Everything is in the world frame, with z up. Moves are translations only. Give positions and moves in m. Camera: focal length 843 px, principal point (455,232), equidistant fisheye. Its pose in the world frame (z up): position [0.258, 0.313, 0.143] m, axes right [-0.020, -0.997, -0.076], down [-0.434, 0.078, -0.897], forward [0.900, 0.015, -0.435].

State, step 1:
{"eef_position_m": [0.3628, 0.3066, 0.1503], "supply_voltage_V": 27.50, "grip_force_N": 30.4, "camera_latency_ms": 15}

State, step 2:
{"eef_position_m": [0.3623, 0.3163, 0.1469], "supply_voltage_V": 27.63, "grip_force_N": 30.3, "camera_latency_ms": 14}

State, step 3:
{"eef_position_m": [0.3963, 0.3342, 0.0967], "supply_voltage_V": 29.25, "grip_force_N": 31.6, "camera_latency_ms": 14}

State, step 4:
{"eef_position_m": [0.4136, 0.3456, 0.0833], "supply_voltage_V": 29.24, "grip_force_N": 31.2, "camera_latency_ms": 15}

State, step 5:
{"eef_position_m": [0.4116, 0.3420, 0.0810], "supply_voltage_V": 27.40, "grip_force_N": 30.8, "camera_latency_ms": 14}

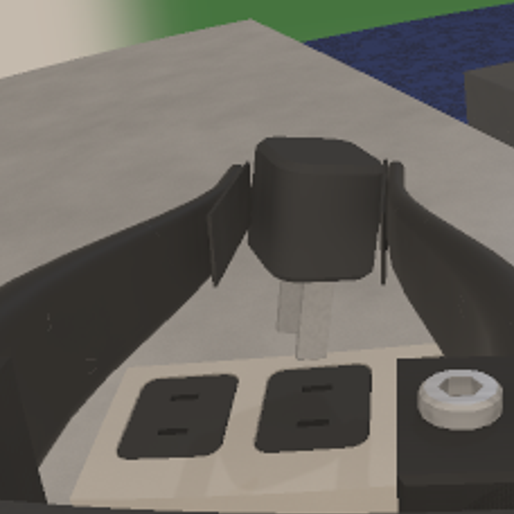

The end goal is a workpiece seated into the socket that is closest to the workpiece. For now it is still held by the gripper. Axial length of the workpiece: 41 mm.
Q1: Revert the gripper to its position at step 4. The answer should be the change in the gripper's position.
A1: [0.0020, 0.0036, 0.0023]

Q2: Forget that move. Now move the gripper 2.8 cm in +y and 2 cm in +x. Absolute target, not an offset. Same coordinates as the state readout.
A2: [0.4316, 0.3700, 0.0810]
